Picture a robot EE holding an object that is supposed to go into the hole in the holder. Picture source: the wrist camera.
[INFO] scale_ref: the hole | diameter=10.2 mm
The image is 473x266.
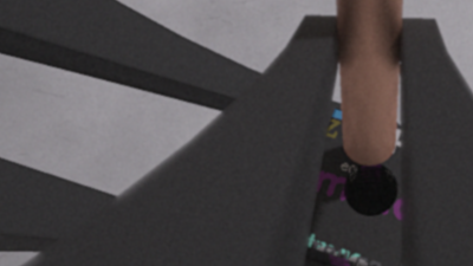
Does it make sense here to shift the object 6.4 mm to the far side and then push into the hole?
Not yet. That move goes the wrong way. Tilt the object's back end 10 deg to the near side, pivoting on its tip. Shift the object 6.4 mm to the near side. Then slide it straight in.
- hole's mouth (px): (370, 188)
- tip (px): (369, 141)
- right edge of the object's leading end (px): (395, 141)
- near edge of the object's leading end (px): (369, 165)
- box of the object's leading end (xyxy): [343, 118, 395, 165]
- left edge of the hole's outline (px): (343, 189)
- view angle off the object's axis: 28 deg
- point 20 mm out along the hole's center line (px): (371, 157)
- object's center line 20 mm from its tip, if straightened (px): (369, 102)
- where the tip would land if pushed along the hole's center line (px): (369, 155)
